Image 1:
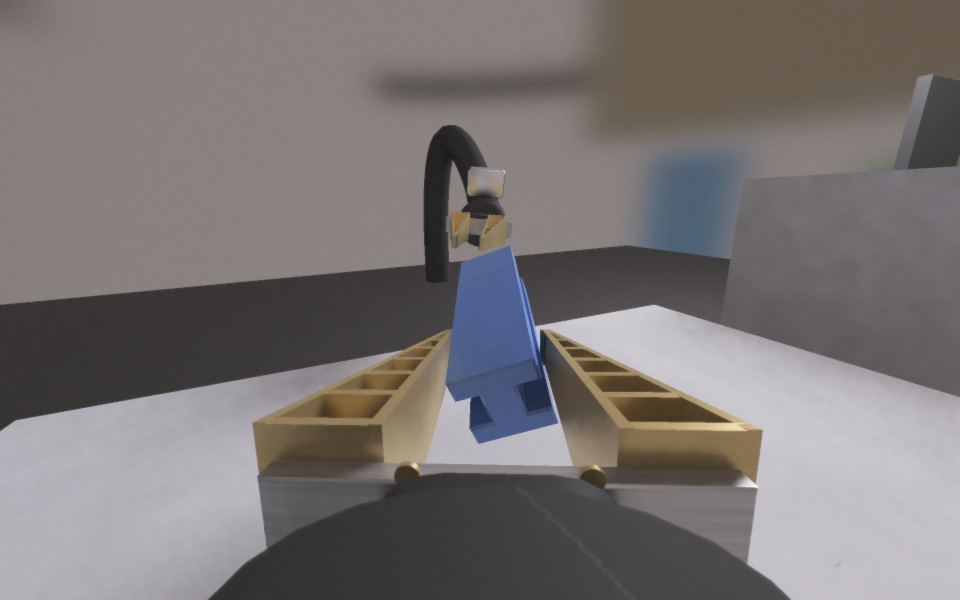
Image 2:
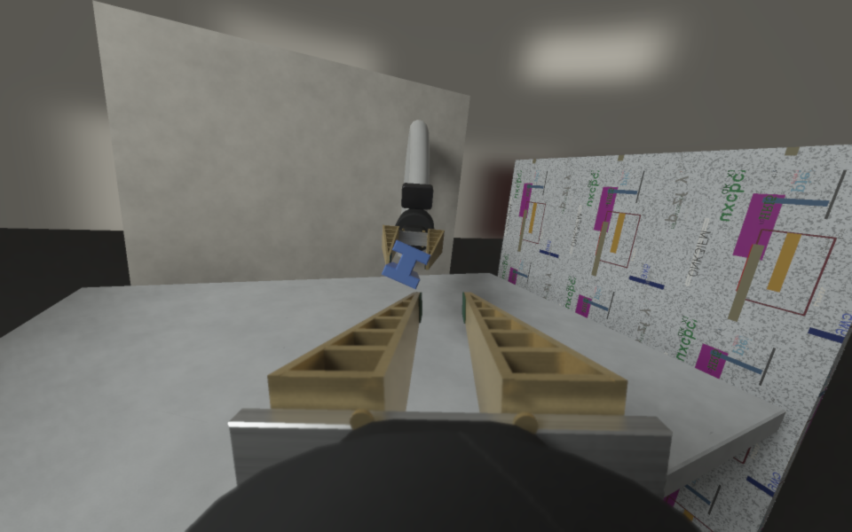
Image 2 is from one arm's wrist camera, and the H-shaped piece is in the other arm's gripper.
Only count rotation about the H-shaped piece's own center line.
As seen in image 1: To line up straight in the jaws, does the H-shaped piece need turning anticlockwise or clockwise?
Clockwise

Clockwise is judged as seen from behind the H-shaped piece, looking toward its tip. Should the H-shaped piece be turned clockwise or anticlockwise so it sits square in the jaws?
Clockwise

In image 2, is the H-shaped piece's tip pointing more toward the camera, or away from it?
Toward

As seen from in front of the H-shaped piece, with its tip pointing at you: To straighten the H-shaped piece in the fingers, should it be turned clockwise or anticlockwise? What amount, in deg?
19.1 degrees anticlockwise

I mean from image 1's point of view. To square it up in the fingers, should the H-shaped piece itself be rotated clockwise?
Yes
